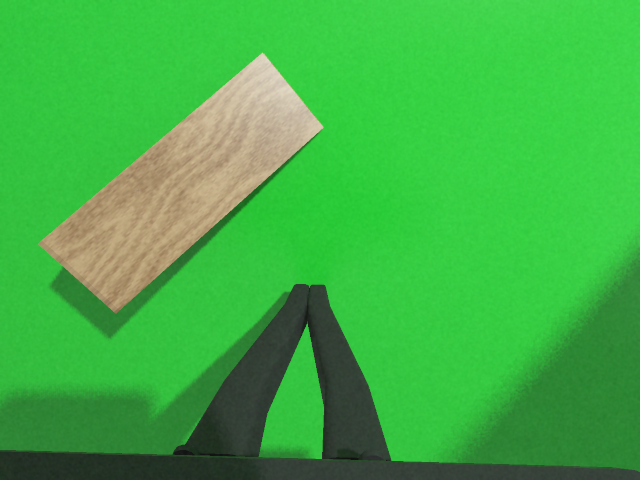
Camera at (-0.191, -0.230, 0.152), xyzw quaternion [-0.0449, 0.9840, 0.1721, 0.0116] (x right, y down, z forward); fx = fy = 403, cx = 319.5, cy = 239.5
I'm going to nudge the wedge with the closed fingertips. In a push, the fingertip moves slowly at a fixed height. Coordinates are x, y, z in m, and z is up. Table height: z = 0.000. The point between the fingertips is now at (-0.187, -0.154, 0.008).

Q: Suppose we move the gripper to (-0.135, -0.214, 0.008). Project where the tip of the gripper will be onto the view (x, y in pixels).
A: (172, 129)

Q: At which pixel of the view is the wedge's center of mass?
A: (172, 200)

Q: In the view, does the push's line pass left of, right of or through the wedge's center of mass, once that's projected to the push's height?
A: Right of it

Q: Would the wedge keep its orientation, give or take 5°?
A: No.
